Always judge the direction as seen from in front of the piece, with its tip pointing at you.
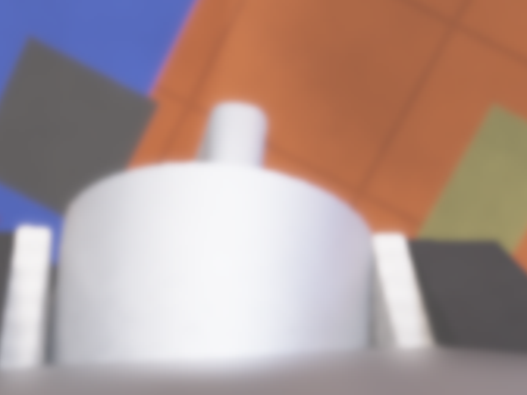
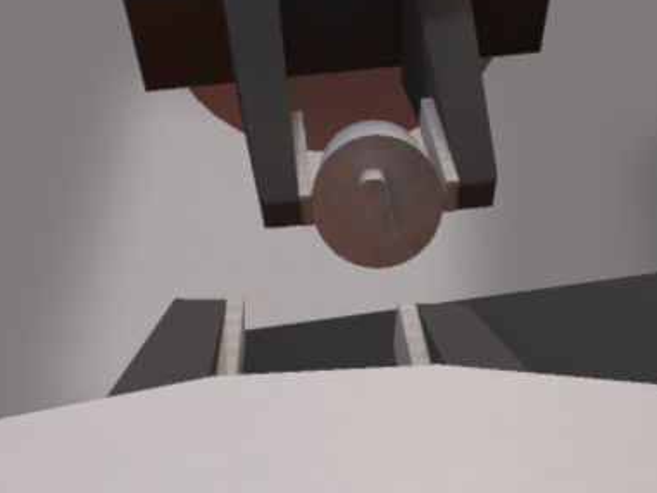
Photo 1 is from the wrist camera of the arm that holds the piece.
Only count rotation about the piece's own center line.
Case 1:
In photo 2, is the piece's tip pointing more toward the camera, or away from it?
Toward
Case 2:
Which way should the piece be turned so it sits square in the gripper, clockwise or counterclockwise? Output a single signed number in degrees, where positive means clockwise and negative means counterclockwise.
7
